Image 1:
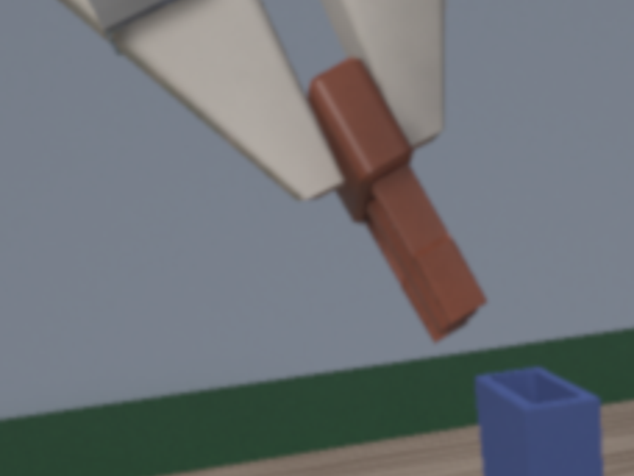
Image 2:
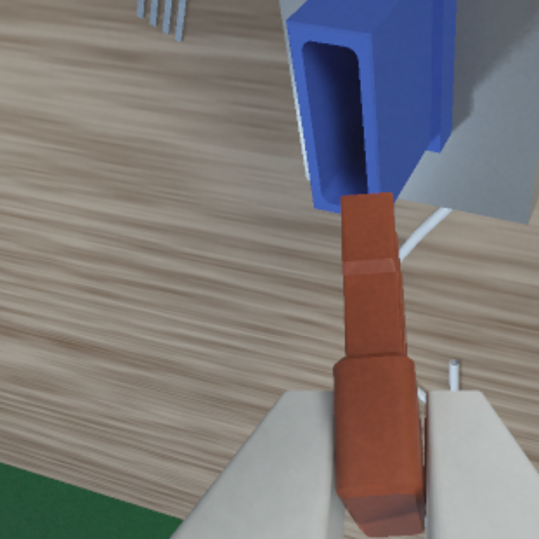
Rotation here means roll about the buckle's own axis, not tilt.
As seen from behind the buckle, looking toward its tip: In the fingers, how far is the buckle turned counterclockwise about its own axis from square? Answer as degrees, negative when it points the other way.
2.6

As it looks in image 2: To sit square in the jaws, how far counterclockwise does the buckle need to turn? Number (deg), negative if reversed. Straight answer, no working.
-2.6
